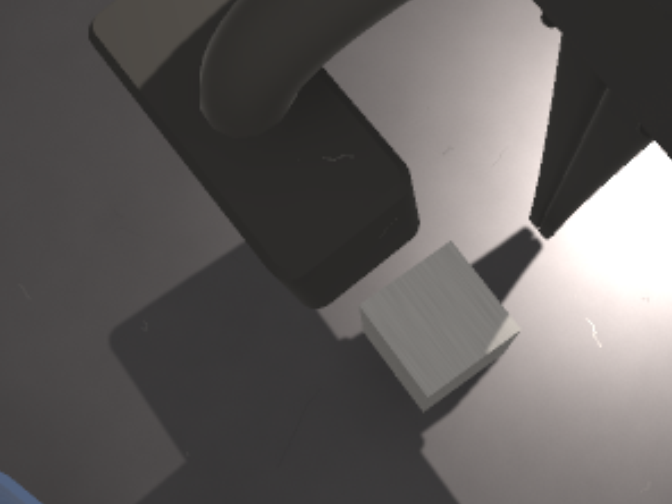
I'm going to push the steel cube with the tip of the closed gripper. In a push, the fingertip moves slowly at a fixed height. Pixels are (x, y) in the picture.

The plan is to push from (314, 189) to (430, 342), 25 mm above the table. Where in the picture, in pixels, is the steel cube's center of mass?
(436, 330)

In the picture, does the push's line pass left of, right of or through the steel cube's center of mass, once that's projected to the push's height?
Left of it

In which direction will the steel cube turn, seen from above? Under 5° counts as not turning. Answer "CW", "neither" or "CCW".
CCW
